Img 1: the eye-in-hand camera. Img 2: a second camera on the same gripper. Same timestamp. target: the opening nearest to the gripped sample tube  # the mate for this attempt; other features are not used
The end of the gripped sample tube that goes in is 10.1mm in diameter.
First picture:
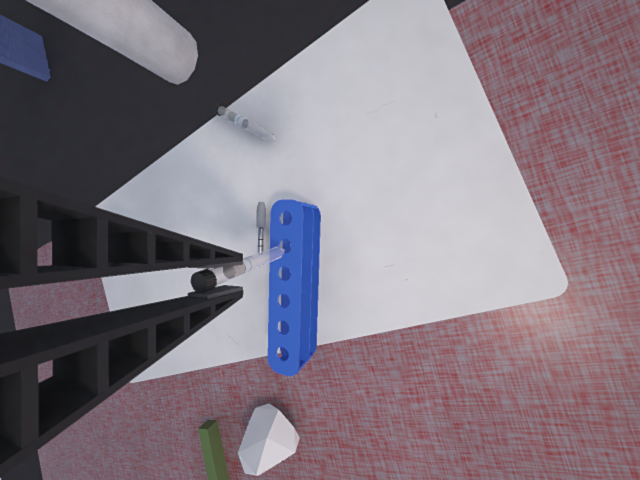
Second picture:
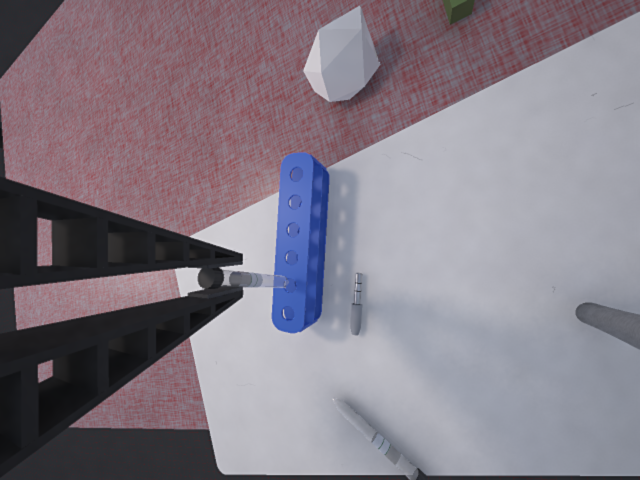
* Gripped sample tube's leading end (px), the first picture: (283, 250)
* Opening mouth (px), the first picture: (284, 246)
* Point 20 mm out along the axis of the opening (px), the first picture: (272, 247)
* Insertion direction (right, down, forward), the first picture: [0.40, -0.04, 0.91]
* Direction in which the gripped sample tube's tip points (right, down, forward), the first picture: [0.40, -0.17, 0.90]
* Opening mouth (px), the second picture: (289, 285)
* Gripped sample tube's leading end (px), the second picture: (287, 282)
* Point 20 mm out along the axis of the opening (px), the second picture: (278, 288)
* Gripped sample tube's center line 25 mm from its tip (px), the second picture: (272, 281)
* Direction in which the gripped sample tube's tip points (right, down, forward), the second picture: [0.39, 0.16, 0.90]
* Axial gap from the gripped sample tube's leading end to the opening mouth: 0.35 cm
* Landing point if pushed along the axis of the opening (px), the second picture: (289, 281)
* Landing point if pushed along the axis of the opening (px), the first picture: (285, 250)
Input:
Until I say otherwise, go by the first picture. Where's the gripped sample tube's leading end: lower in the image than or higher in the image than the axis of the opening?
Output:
Lower
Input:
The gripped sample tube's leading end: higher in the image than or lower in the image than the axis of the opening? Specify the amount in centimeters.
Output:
Lower, 0.36 cm
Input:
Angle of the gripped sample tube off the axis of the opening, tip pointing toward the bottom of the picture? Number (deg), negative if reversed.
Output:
-7
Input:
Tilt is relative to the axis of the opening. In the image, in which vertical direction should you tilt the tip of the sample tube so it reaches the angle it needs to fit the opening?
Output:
Down
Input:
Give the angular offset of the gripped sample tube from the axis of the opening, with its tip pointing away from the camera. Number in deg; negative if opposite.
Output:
-1
